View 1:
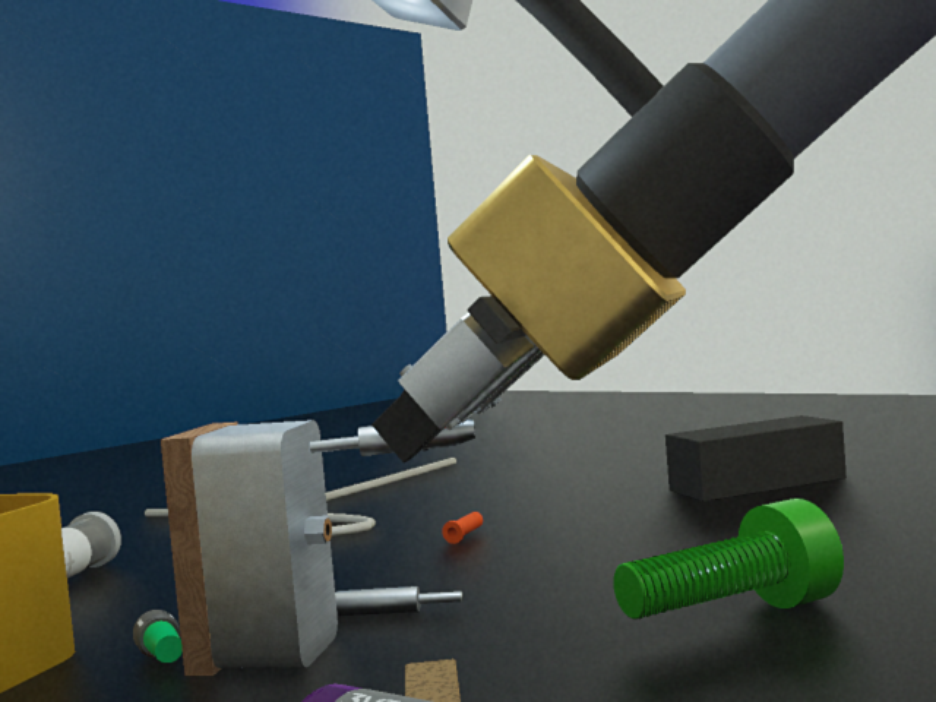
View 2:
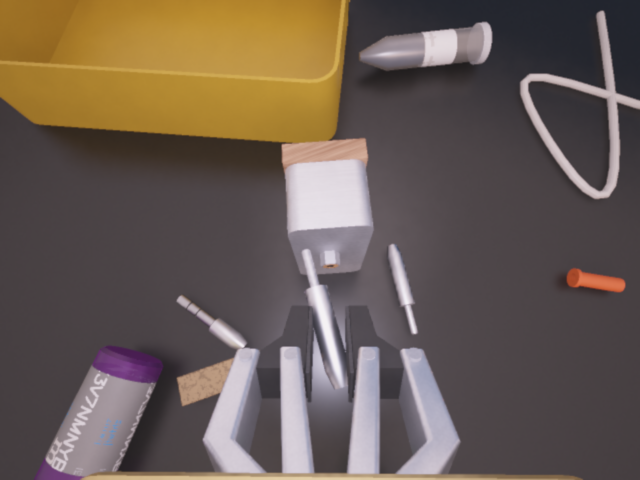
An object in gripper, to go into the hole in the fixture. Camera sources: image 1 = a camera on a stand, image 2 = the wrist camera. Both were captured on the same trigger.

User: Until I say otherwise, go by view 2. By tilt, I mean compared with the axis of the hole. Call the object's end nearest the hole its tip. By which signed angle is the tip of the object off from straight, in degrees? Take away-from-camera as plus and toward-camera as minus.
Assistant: +2°
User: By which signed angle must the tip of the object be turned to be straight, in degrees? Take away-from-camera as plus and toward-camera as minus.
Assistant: -2°
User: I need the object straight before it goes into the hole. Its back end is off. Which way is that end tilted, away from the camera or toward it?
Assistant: Toward the camera.
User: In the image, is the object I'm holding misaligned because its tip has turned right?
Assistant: No
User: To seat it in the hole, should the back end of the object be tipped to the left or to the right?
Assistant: left
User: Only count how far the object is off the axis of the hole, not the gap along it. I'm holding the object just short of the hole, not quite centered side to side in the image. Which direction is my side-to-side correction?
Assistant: Rightward.
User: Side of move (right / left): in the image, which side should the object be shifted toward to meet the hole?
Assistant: Right
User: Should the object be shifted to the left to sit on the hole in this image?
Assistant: No
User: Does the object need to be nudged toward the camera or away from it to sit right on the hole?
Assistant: Away from it
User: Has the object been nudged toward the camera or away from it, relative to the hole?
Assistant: Toward it
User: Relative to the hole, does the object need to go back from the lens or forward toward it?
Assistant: Back from the lens, 31.5 mm.
